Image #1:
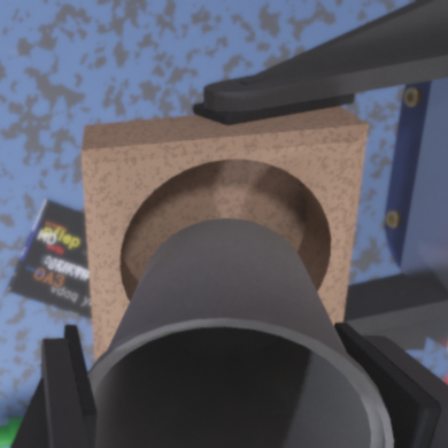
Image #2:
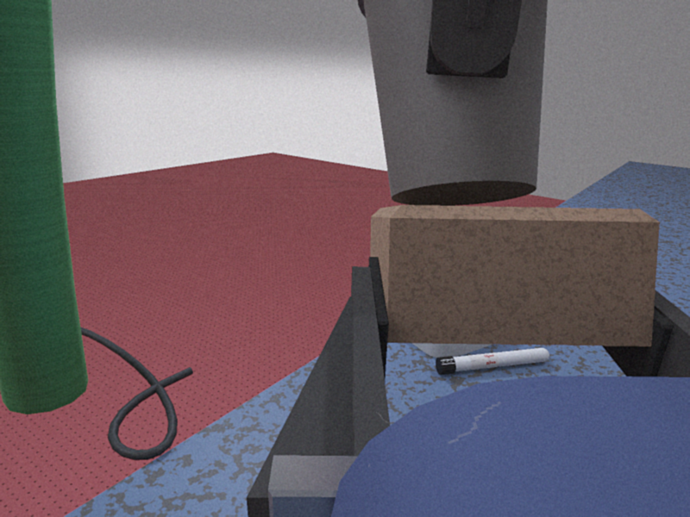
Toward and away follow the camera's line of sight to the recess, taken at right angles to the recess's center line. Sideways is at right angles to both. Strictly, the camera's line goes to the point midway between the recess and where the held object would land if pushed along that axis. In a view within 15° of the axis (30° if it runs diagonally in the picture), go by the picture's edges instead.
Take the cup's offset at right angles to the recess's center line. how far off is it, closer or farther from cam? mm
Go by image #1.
farther, 6 mm
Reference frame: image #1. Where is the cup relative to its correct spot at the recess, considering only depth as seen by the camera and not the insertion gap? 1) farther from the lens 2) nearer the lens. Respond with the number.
1
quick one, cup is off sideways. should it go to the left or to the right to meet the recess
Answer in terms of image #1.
to the right
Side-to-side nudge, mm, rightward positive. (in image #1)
2 mm
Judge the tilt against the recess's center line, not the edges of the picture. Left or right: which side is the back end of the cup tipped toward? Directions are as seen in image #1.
Left
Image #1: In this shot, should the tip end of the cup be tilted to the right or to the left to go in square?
It should be tilted to the left.
